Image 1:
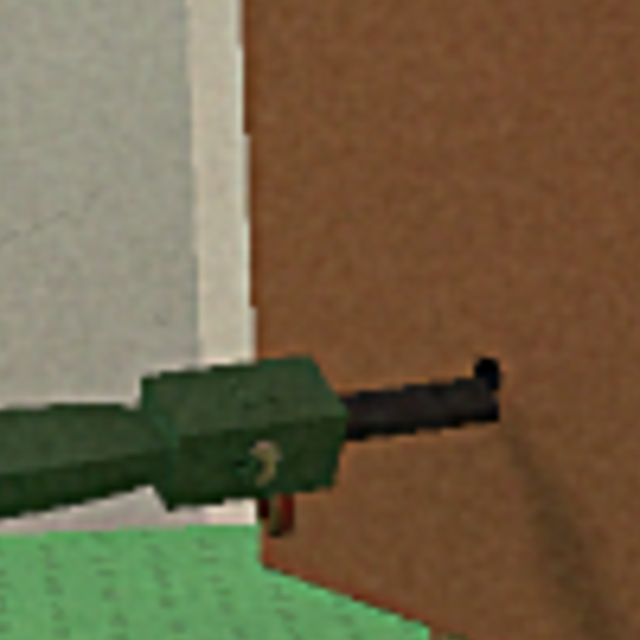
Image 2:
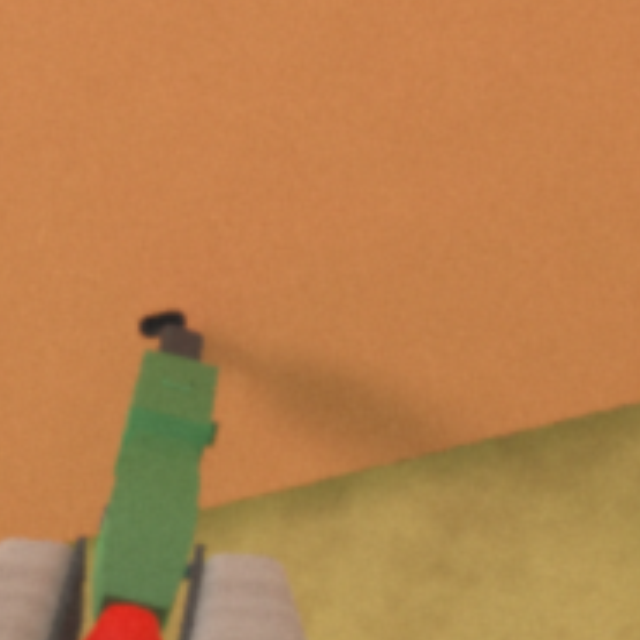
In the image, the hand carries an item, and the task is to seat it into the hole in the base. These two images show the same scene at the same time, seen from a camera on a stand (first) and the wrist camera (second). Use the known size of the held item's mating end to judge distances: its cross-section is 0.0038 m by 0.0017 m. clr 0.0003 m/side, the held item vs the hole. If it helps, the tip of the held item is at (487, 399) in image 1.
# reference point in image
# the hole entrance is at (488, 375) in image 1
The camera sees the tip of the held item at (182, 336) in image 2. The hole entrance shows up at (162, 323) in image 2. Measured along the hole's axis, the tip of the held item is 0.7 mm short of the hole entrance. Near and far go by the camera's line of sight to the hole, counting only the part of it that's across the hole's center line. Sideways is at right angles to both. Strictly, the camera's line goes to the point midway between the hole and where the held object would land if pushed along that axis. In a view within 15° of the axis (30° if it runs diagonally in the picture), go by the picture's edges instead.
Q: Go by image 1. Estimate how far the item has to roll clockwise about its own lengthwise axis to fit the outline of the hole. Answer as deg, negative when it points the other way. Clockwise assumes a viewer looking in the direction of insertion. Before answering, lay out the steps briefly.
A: Across its tip, its midline runs from (485, 410) to (490, 388)
Matched to the hole, that would run from (488, 412) to (487, 386)
So it's rolled about 32° clockwise
Answer: -32
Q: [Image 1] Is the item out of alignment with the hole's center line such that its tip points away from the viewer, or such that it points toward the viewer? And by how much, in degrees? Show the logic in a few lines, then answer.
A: If it were straight, the item would be seen about 67° from end-on
It's seen about 65° from end-on
Its back end leans 67 - 65 = 2° toward the viewer, so its tip points away from the viewer
Answer: Away, 2°
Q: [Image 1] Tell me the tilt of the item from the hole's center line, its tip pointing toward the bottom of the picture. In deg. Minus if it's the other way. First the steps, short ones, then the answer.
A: Tip at (487, 399)
30 mm back along its center line: (47, 457)
If it were straight, that would be at (38, 437)
The difference has a component of 20.5 px toward the bottom of the picture
At about 16.3 px/mm, that's 20.5 / 16.3 = 1.3 mm
Its back end leans asin(1.3 / 30) = 2° that way, so its tip points toward the top of the picture
Answer: -2
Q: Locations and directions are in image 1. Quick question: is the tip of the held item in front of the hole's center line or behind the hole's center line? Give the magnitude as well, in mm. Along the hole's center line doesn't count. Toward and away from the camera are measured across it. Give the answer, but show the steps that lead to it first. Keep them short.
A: Image 1: tip at (487, 399), hole at (488, 375)
Image 2: tip at (182, 336), hole at (162, 323)
Let g be the gap along the axis, d the offset away from image 1's camera, and s the offset downward in image 1
s ≈ 1.5 mm
In image 1 it looks 0.1 mm out along the axis: 0.92 g + 0.39 d = 0.1
In image 2 it looks 2.1 mm across the axis (right is positive): -0.72 d + 0.69 s = 2.1
Solving: g = 0.7 mm, d = -1.5 mm
Answer: In front, 1.5 mm
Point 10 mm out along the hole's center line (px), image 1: (341, 387)
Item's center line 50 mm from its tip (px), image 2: (128, 632)
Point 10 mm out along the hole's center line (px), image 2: (145, 366)
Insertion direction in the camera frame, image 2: [0.01, -0.22, 0.98]
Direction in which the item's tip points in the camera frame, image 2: [-0.05, -0.24, 0.97]
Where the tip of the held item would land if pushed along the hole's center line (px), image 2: (183, 333)
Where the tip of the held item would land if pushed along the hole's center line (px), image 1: (498, 398)
